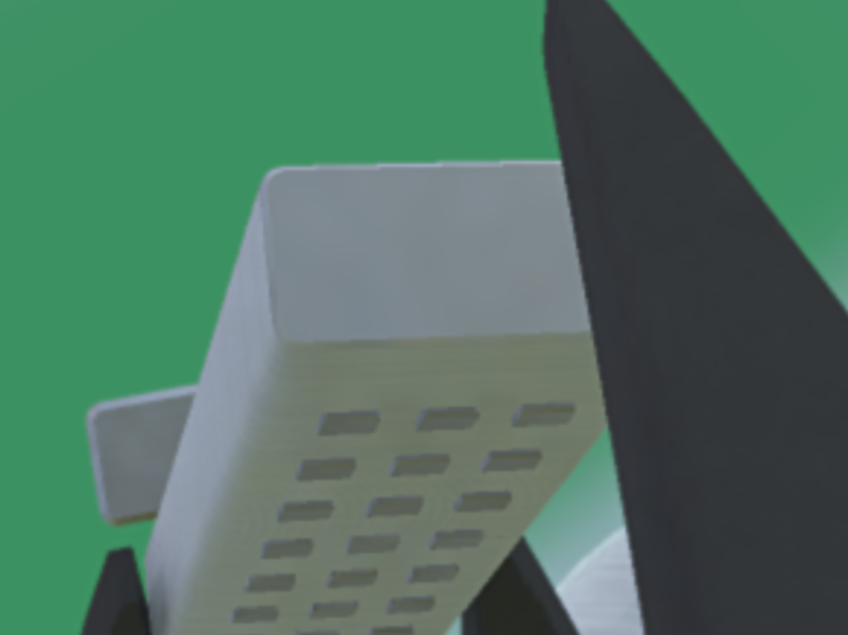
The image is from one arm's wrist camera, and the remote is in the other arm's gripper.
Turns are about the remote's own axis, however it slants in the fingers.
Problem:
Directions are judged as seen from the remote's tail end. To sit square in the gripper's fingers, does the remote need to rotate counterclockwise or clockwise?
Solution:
Clockwise
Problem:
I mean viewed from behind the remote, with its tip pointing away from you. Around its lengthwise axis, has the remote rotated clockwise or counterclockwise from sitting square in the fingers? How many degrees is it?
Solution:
4.9 degrees counterclockwise
